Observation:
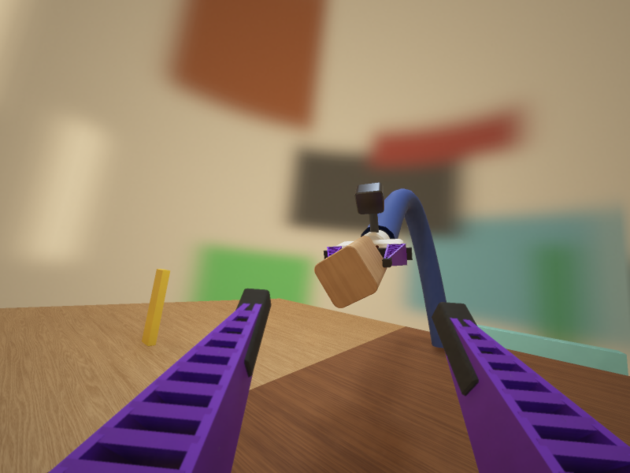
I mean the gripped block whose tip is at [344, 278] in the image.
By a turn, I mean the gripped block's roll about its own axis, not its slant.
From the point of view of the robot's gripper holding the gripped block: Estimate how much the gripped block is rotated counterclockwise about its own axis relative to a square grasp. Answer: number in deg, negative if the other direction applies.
-28
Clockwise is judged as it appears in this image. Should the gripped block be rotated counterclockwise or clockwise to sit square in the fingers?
Clockwise
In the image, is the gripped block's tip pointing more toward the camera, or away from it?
Toward
